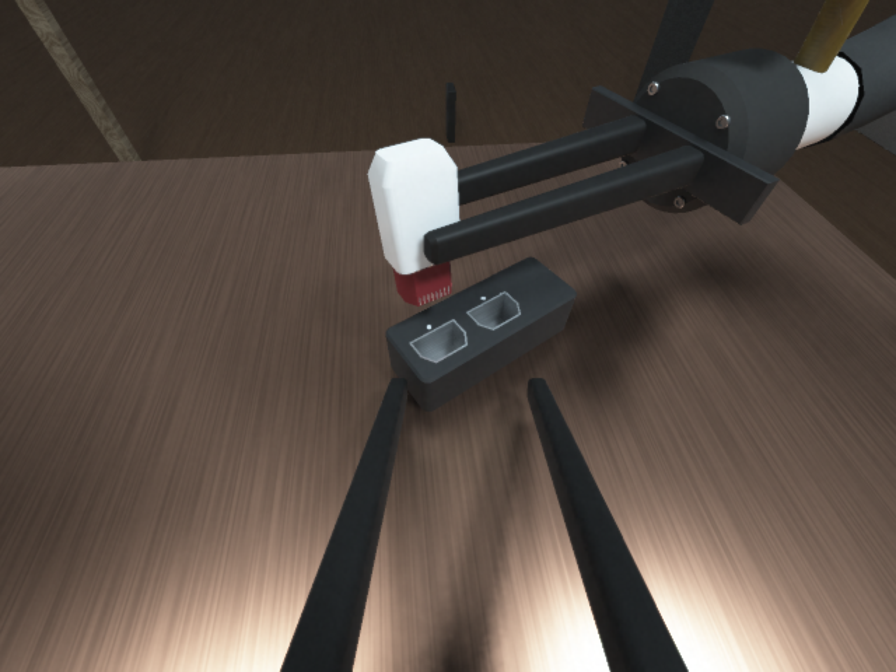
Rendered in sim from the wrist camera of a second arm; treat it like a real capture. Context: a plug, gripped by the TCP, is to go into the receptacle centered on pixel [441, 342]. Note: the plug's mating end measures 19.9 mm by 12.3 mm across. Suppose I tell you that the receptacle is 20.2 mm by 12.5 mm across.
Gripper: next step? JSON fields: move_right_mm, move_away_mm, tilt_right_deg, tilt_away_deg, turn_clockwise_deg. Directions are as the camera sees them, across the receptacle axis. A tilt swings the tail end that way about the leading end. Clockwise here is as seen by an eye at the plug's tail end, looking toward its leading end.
{"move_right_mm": 5.2, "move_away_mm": -11.8, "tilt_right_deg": 4, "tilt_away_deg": -8, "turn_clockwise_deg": -6}
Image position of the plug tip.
(427, 291)
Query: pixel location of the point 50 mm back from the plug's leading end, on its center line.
(410, 157)
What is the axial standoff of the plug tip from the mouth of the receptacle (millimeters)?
16.4 mm
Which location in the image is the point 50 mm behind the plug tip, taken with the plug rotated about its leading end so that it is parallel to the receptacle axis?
(423, 168)
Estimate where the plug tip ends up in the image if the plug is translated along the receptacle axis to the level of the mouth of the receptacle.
(428, 319)
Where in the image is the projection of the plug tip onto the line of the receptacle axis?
(441, 315)
